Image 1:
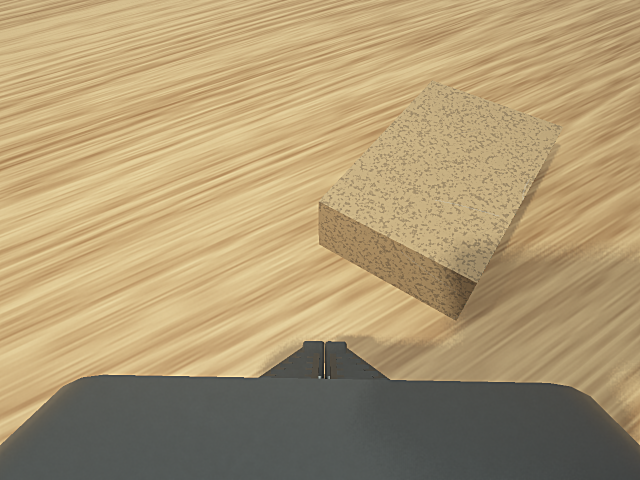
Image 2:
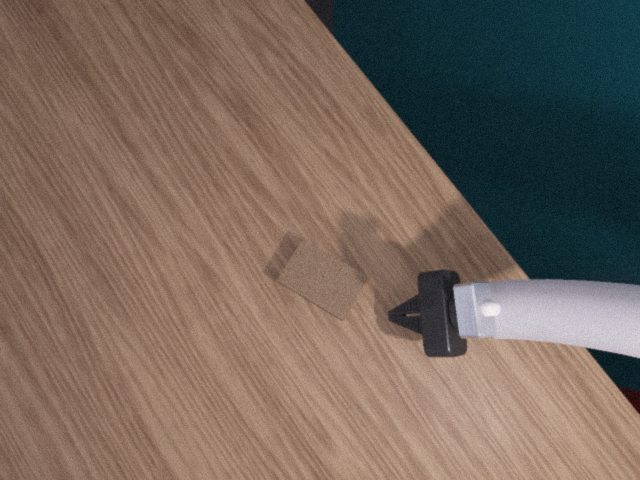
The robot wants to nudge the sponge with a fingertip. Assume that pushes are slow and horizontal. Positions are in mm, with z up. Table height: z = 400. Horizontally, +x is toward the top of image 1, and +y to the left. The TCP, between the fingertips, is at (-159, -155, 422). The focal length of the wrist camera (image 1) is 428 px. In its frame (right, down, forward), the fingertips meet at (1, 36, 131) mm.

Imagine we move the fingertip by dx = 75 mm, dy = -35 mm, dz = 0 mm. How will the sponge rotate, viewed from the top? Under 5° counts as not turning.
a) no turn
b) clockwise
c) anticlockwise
b

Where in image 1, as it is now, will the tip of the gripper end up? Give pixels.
(407, 181)
